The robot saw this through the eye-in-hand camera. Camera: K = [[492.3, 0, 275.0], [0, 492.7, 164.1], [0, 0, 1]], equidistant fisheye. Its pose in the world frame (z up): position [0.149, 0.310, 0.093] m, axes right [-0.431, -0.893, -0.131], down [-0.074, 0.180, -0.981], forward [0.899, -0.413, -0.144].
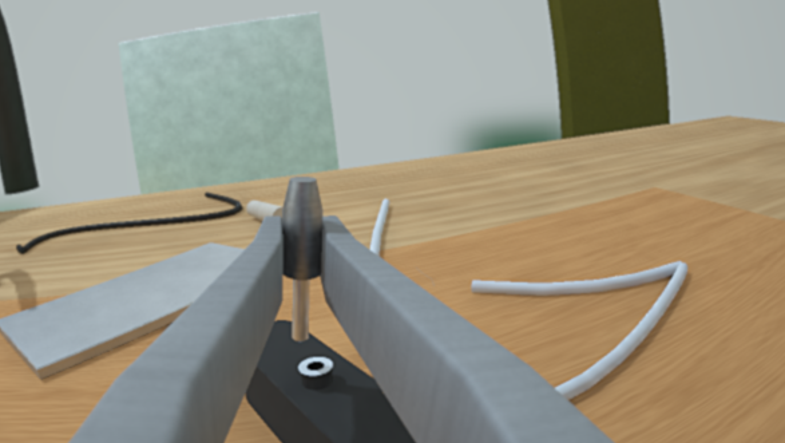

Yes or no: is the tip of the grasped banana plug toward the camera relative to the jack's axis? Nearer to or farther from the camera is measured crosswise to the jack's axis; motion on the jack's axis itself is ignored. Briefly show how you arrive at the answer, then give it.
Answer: Tip at (300, 338), jack at (315, 366)
Gap along the axis ≈ 7.9 mm
Pushed straight in, it lands at (303, 365)
Its miss has a component of 2.2 px away from the camera
Scale that way ≈ 2.06 px/mm
Offset = 2.2 / 2.06 = 1.1 mm
Answer: No
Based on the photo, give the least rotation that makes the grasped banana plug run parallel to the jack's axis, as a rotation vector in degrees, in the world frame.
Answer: [-6, 5, 0]
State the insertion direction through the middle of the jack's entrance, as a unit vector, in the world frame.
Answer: [0.00, 0.00, -1.00]
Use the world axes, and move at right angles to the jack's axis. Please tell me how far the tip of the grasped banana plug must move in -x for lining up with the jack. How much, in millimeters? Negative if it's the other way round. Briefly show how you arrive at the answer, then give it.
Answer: Move right ≈ 2.9 mm, along [-0.43, -0.90, 0.00]
Move away from the camera ≈ -1.1 mm, along [0.90, -0.43, 0.00]
x: 2.9 × -0.43 + -1.1 × 0.9 = -2.2 mm
Answer: 2.2
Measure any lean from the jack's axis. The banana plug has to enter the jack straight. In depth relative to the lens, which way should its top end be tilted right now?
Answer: Away from the lens
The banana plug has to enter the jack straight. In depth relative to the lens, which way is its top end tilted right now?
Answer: Toward the lens
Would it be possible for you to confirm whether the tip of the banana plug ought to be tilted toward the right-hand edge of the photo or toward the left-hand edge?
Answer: It ought to be tilted toward the right-hand edge.
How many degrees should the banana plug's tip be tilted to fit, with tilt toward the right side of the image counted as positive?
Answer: 8°
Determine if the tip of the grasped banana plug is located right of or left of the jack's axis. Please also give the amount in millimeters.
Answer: Left, 2.9 mm
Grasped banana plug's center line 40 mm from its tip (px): (303, 179)
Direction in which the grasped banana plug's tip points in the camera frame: [0.00, 0.98, 0.18]
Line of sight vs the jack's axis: 58°
